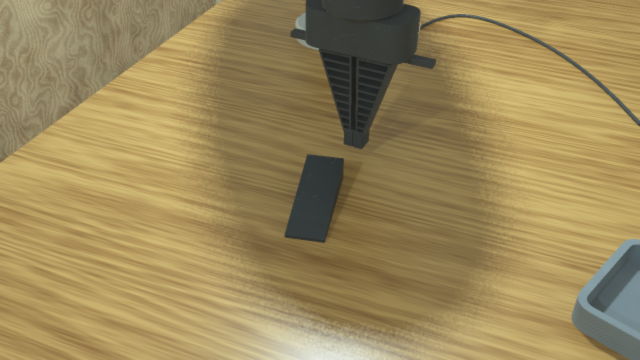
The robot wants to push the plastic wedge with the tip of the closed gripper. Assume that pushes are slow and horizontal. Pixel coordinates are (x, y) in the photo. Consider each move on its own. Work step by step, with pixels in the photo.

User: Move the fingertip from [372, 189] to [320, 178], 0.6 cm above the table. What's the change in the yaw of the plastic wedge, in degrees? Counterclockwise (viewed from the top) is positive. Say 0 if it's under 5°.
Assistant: Center of mass: [318, 191]
Looking along the push, its line passes 2.1 cm right of the center of mass.
Pushing on the right turns it counterclockwise.
Answer: 32

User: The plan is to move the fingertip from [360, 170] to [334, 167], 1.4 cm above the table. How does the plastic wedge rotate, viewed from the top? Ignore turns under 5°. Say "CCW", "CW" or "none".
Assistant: Center of mass: [318, 191]
Looking along the push, its line passes 3.0 cm right of the center of mass.
Pushing on the right turns it counterclockwise.
Answer: CCW

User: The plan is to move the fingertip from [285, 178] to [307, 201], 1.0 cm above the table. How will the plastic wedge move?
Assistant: Center of mass: [318, 191]
Looking along the push, its line passes 1.7 cm right of the center of mass.
Pushing on the right turns it counterclockwise.
Answer: It slides, and turns counterclockwise by about 20° (seen from above).

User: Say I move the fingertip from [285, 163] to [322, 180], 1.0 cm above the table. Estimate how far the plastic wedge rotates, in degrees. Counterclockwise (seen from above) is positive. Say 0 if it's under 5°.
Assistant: Center of mass: [318, 191]
Looking along the push, its line passes 1.2 cm left of the center of mass.
Pushing on the left turns it clockwise.
Answer: -28

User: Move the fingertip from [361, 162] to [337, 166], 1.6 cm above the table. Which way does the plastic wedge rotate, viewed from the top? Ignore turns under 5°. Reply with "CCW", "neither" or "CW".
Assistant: Center of mass: [318, 191]
Looking along the push, its line passes 2.0 cm right of the center of mass.
Pushing on the right turns it counterclockwise.
Answer: CCW

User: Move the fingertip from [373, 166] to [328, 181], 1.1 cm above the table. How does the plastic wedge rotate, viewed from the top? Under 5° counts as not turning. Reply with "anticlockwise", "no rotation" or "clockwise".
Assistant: Center of mass: [318, 191]
Looking along the push, its line passes 0.4 cm right of the center of mass.
The fingertip meets that side 41° from head-on, so it slides along it, and the force ends up right of the center of mass.
That turns it counterclockwise.
Answer: anticlockwise
